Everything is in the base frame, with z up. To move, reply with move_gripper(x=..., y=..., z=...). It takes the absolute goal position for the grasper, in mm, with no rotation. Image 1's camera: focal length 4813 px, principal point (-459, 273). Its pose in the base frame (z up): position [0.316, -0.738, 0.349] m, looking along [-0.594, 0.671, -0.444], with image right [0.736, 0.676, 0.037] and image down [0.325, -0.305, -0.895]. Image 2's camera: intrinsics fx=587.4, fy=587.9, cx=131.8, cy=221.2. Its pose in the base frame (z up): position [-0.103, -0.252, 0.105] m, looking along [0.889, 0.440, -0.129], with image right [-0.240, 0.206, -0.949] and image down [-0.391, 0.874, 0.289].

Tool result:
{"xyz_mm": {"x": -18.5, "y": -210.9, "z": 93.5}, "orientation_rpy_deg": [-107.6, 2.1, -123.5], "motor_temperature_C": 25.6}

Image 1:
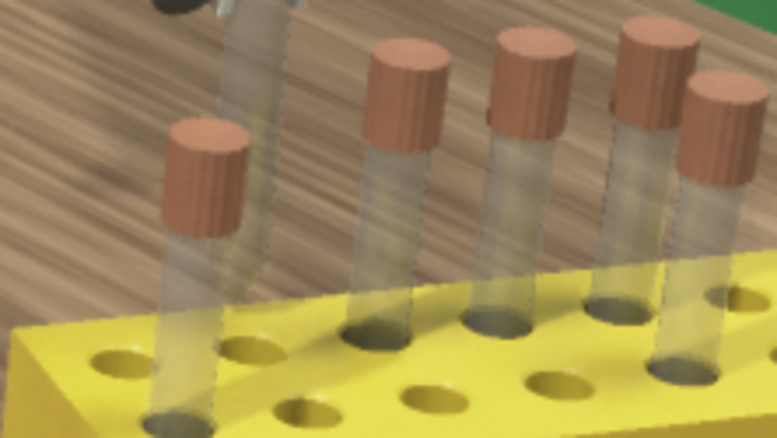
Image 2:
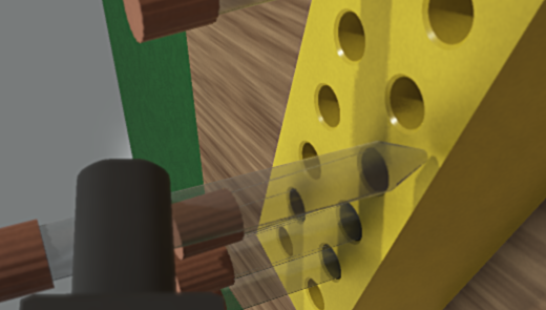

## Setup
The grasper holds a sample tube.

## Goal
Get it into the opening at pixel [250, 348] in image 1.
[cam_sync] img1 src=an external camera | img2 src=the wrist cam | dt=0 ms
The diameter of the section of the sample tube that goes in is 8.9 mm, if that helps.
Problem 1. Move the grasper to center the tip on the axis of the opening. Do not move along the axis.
move_gripper(x=-10.4, y=-217.7, z=93.5)
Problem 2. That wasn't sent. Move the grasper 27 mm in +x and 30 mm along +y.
move_gripper(x=8.5, y=-180.9, z=93.5)
